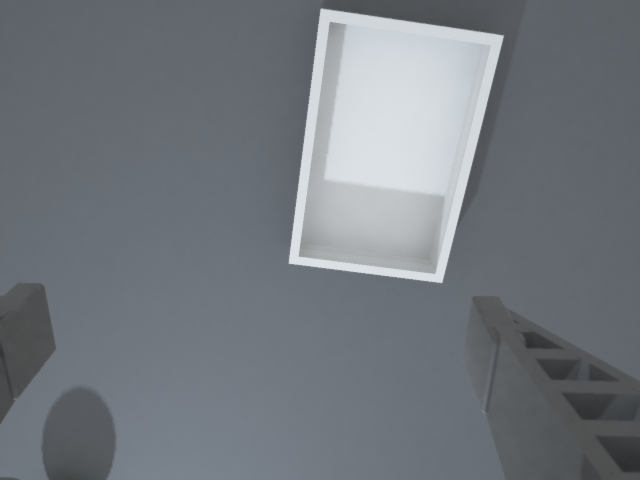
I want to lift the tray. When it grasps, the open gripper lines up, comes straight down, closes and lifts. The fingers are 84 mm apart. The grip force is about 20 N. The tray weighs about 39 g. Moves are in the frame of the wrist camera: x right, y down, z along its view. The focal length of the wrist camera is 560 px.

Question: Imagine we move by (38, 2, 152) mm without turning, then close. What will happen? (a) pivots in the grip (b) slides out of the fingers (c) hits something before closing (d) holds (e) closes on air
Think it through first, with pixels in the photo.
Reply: Open fingertips: (284, 276) and (462, 281)
Their height above the table: 10 mm
Way in: clear.
The fingers overlap it by 8 mm from their tips.
They meet a corner or a slope.
That's too steep for friction to hold.
Answer: b

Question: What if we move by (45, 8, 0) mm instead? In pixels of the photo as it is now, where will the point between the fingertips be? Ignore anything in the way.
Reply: (482, 362)

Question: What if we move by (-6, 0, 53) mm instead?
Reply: (256, 296)

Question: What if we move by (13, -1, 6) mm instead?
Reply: (321, 312)

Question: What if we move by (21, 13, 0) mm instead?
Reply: (363, 385)
